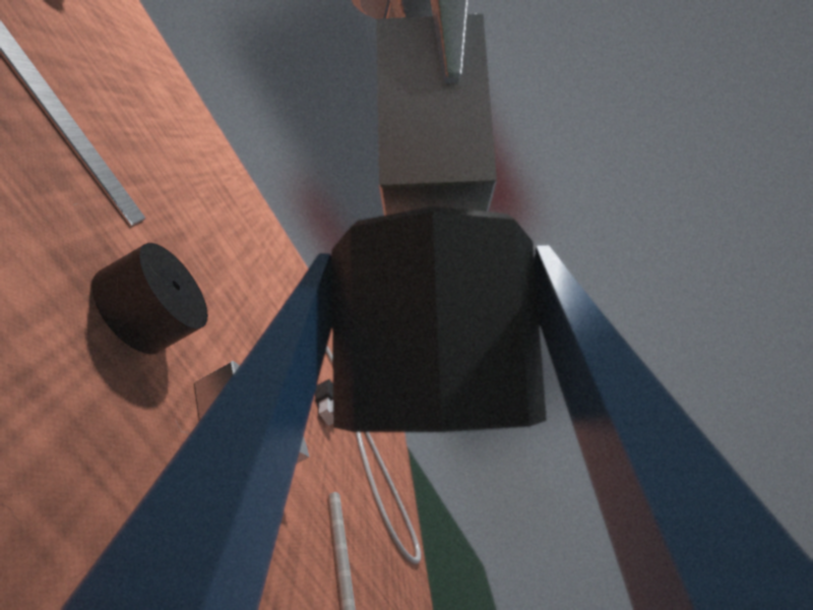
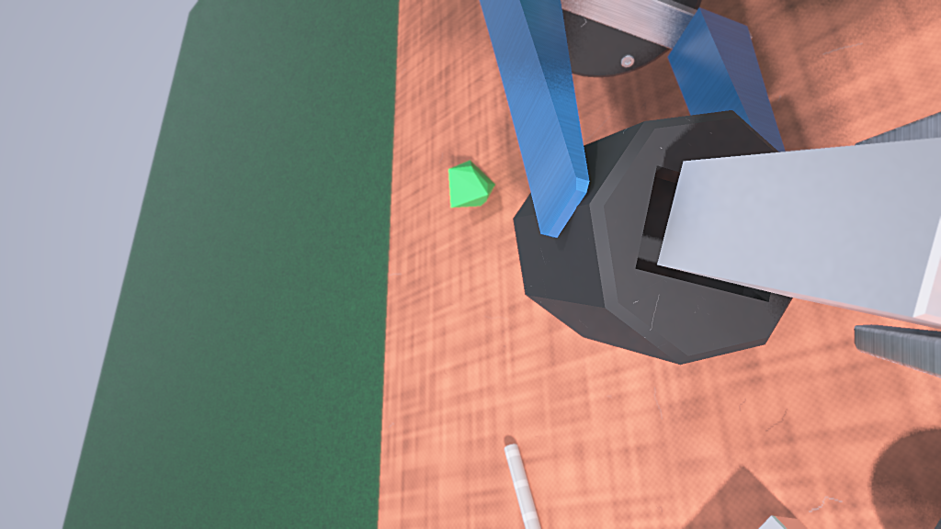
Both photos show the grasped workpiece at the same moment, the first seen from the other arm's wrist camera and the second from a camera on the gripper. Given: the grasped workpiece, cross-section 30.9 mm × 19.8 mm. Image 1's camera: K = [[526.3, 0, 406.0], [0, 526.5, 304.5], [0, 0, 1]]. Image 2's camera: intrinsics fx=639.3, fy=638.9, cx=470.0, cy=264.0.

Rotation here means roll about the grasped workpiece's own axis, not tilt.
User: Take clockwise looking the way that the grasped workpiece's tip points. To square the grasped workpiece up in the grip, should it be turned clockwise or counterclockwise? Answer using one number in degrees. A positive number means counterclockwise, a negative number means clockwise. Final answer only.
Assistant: +14
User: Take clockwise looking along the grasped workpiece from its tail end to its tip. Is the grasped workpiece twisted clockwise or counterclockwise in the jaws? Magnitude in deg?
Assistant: clockwise, 14°
